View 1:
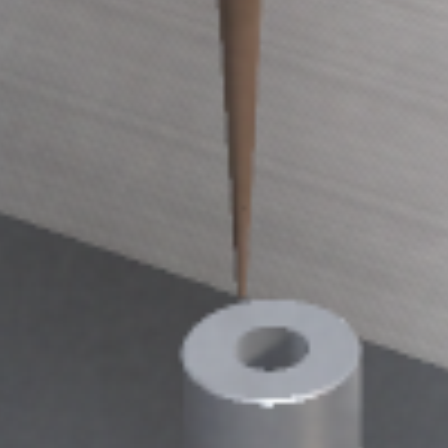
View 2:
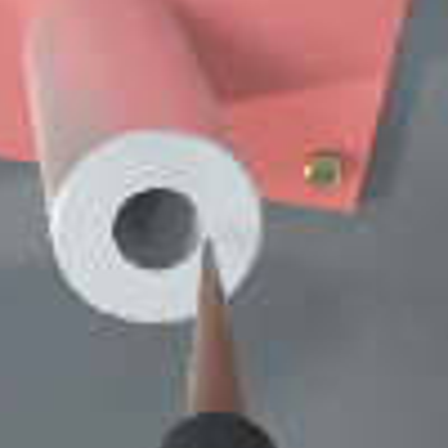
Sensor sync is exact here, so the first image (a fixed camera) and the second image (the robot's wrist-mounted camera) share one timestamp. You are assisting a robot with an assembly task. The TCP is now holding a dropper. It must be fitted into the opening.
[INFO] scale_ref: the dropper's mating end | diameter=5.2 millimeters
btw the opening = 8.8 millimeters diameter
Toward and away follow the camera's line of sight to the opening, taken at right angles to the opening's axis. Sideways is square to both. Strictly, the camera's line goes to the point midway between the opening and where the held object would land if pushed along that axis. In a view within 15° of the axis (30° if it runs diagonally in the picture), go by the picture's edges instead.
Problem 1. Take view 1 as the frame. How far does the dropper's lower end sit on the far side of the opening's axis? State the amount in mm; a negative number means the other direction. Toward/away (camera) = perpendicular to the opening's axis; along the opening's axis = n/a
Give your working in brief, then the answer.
View 1: tip at (241, 294), opening at (270, 348)
View 2: tip at (208, 243), opening at (157, 229)
Let g be the gap along the axis, d the offset away from view 1's camera, and s the offset to the right in view 1
s ≈ -3.2 mm
In view 1 it looks 6.3 mm out along the axis: 0.81 g + 0.58 d = 6.3
In view 2 it looks 4.2 mm across the axis (right is positive): 0.59 d - 0.81 s = 4.2
Solving: g = 5.8 mm, d = 2.7 mm
So: 2.7

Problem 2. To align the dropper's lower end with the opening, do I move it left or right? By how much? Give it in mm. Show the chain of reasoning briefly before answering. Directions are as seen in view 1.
Tip at (241, 294), opening at (270, 348)
Gap along the axis ≈ 5.7 mm
Pushed straight in, it lands at (242, 335)
Its miss has a component of 27.5 px left
Scale that way ≈ 8.68 px/mm
Offset = 27.5 / 8.68 = 3.2 mm
So: right, 3.2 mm

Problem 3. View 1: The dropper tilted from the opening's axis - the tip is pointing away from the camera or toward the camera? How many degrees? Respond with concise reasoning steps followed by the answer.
Tip at (241, 294)
30 mm back along its center line: (240, 95)
If it were straight, that would be at (234, 72)
The difference has a component of 21.2 px toward the camera
At about 4.81 px/mm, that's 21.2 / 4.81 = 4.4 mm
Its back end leans asin(4.4 / 30) = 8° that way, so its tip points away from the camera
So: away, 8 deg
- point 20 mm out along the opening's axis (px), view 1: (266, 203)
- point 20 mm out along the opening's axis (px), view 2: (184, 316)
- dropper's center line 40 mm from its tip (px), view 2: (215, 415)
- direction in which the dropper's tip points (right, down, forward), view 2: [0.18, -0.24, 0.95]
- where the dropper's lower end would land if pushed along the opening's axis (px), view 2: (200, 220)
